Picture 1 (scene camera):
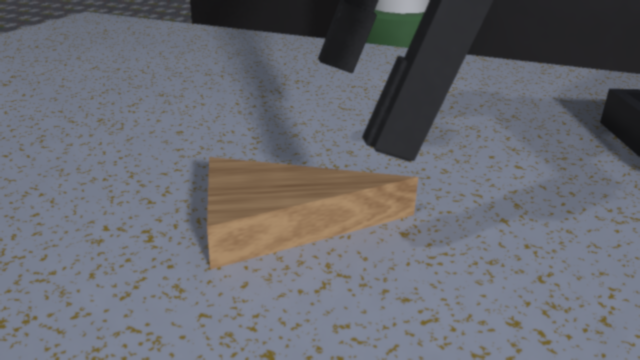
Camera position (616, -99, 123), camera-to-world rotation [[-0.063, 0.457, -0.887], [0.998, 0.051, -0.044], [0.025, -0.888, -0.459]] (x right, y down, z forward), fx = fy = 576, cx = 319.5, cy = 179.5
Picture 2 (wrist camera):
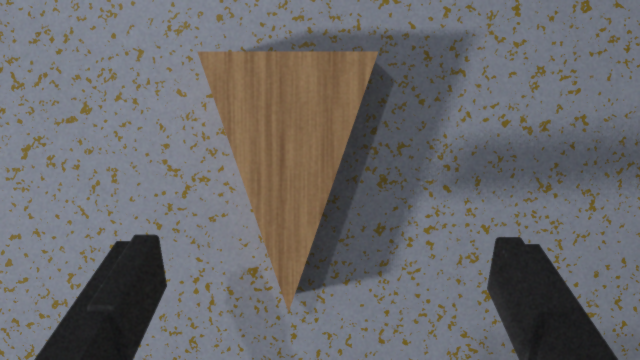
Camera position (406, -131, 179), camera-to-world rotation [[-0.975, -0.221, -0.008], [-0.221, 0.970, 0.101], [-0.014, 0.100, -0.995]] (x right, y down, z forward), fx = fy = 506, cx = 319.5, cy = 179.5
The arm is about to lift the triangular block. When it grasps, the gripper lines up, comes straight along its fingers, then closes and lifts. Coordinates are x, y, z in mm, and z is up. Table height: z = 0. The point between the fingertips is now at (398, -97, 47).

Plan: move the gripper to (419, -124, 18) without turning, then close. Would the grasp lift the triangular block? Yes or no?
No
